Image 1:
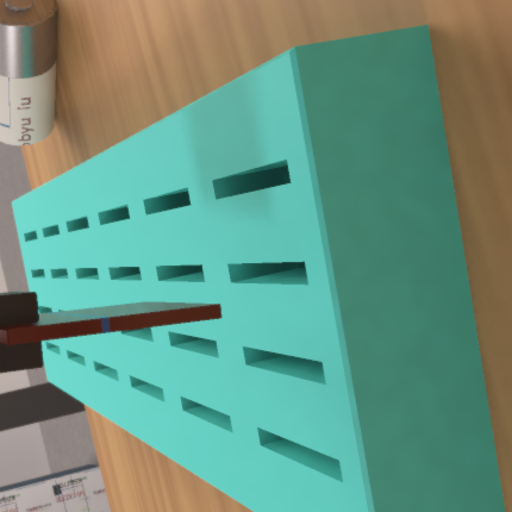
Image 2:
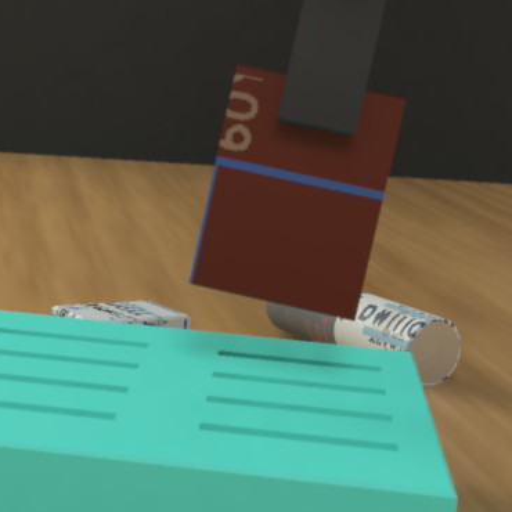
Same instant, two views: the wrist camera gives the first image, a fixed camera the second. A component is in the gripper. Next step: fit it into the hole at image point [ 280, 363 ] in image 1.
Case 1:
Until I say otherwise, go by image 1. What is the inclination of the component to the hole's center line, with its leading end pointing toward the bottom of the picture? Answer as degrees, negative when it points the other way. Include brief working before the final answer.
Leading end at (181, 309)
20 mm back along its center line: (62, 323)
If it were straight, that would be at (59, 336)
The difference has a component of 11.1 px toward the top of the picture
At about 6.64 px/mm, that's 11.1 / 6.64 = 1.7 mm
Its back end leans asin(1.7 / 20) = 5° that way, so its leading end points toward the bottom of the picture
Answer: +5
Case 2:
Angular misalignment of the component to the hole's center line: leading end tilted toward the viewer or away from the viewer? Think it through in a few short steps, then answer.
Leading end at (181, 309)
20 mm back along its center line: (62, 323)
If it were straight, that would be at (59, 336)
The difference has a component of 4.0 px toward the viewer
At about 1.38 px/mm, that's 4.0 / 1.38 = 2.9 mm
Its back end leans asin(2.9 / 20) = 8° that way, so its leading end points away from the viewer
Answer: away
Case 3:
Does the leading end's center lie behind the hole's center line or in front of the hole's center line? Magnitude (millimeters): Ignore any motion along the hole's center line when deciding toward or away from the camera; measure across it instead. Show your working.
Image 1: leading end at (181, 309), hole at (280, 363)
Image 2: leading end at (271, 301), hole at (298, 408)
Let g be the gap along the axis, d the offset away from image 1's camera, and s the offset downward in image 1
s ≈ -11.7 mm
In image 1 it looks 12.1 mm out along the axis: 0.9 g + 0.43 d + 0.02 s = 12.1
In image 2 it looks -5.3 mm across the axis (right is positive): -0.98 d + 0.19 s = -5.3
Solving: g = 12.2 mm, d = 3.1 mm
Answer: behind, 3.1 mm
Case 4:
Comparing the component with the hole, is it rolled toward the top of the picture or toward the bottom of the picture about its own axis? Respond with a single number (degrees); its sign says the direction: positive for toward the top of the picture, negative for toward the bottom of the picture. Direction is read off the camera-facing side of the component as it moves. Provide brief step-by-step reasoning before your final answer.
Across its leading end, its midline runs from (181, 302) to (182, 315)
Matched to the hole, that would run from (181, 302) to (182, 315)
So it's rolled about 0°
Answer: 0
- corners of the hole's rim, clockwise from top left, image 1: (242, 346), (322, 361), (326, 384), (245, 364)
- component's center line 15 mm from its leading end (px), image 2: (294, 199)
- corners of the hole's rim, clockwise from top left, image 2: (207, 395), (391, 415), (393, 421), (205, 401)
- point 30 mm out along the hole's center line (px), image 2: (319, 191)
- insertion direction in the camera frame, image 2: [-0.07, 0.98, 0.16]
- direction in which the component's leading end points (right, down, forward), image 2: [-0.21, 0.97, 0.07]
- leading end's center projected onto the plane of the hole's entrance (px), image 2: (263, 384)
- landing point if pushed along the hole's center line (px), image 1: (252, 293)
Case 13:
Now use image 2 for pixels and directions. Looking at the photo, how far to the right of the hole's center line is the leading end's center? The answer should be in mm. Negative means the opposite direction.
-5.2
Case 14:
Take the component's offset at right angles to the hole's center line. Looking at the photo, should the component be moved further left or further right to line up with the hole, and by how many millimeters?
Further right, 5.2 mm
